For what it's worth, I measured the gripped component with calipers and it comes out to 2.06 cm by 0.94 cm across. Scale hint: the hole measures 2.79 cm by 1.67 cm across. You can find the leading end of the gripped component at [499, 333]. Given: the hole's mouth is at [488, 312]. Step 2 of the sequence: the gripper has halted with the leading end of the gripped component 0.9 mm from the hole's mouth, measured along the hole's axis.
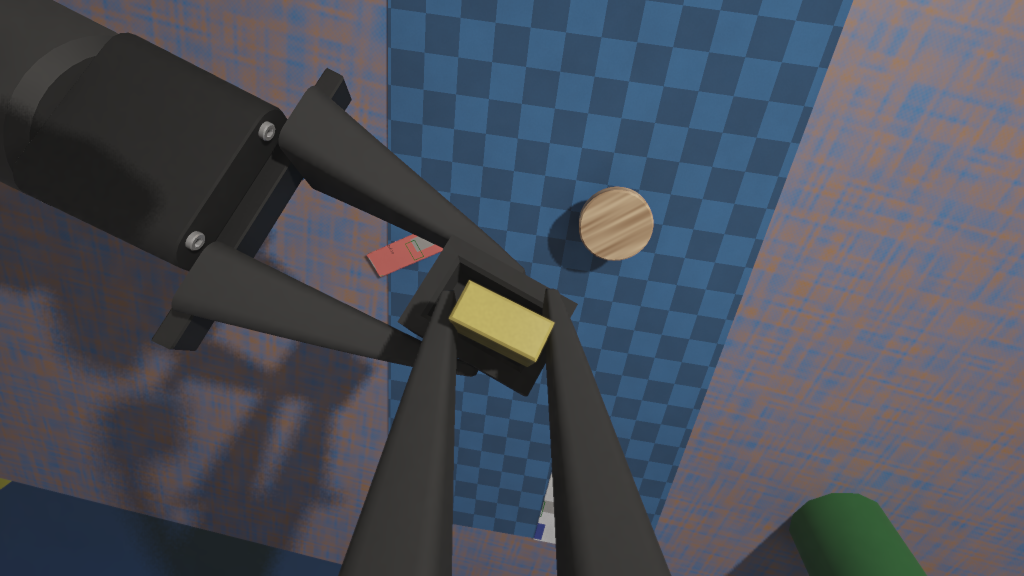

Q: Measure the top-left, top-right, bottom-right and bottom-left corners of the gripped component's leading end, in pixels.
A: [473, 302], [539, 335], [526, 364], [459, 330]

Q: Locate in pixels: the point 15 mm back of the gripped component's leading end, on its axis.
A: [501, 325]

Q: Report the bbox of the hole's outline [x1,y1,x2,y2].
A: [426, 260, 550, 366]

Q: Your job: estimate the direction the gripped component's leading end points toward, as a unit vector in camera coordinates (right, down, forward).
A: [-0.07, 0.19, 0.98]

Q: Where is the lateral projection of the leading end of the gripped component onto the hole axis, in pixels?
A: [488, 312]

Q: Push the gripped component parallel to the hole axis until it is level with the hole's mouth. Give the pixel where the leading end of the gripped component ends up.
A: [499, 333]

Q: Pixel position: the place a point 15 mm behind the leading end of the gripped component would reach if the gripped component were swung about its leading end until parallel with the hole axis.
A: [499, 324]

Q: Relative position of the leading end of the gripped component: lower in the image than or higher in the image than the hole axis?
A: Lower

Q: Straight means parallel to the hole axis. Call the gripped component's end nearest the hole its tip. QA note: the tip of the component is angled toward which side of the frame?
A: Left

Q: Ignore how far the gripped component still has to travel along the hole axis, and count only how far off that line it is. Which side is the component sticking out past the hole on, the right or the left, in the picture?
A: right

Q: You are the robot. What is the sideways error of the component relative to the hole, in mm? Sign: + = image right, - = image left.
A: +3 mm

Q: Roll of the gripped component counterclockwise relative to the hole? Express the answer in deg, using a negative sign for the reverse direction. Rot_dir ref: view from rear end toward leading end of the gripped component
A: +3

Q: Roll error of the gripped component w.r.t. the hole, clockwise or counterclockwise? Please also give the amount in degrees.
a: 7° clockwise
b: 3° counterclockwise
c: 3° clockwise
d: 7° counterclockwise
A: b

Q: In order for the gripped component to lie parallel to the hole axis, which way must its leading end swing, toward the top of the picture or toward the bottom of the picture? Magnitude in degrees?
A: 0°

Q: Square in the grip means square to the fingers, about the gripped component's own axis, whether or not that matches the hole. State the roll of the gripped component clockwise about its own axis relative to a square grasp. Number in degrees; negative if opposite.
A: +27

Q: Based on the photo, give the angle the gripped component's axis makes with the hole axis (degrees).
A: 2
